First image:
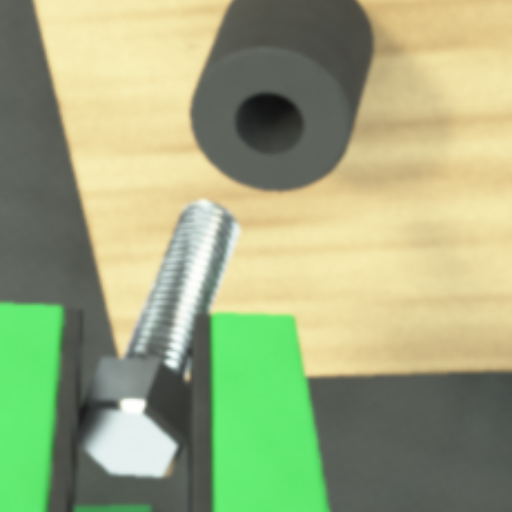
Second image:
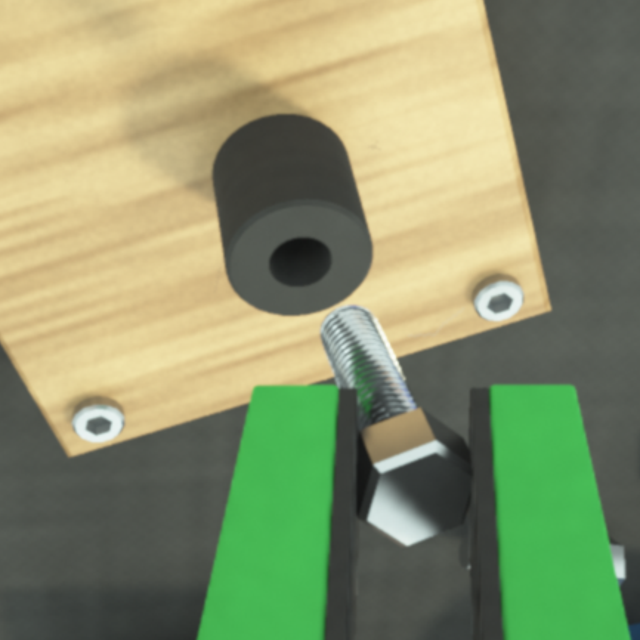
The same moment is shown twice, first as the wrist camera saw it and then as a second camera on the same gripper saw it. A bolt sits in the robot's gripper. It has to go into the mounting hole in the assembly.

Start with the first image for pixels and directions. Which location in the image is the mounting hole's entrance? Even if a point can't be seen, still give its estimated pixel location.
[269, 123]
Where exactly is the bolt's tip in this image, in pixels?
[210, 222]
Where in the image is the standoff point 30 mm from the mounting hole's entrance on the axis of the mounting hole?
[198, 335]
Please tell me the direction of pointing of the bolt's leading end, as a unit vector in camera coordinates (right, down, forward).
[0.29, -0.74, 0.60]
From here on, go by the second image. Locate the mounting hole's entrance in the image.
[300, 262]
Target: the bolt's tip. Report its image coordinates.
[348, 329]
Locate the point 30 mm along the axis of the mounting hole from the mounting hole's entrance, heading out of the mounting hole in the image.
[354, 515]
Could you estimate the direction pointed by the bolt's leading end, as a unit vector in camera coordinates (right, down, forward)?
[-0.25, -0.46, 0.85]
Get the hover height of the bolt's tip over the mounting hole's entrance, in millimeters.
12 mm
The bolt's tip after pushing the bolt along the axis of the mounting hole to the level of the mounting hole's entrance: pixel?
[326, 239]
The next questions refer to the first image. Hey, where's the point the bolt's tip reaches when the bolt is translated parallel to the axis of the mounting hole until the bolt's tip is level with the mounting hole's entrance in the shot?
[237, 143]
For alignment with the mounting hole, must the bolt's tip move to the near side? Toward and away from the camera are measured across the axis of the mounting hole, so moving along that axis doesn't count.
yes
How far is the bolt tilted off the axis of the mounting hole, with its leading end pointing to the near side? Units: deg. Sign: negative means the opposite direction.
11
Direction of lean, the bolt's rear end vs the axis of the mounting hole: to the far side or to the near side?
far side
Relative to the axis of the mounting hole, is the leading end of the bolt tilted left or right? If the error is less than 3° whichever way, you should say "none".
none
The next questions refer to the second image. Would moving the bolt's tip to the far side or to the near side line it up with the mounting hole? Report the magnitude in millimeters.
far side, 2 mm
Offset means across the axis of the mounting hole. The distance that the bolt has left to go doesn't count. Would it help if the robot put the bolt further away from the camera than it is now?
Yes
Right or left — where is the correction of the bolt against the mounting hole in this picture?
Left
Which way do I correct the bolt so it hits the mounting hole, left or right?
left
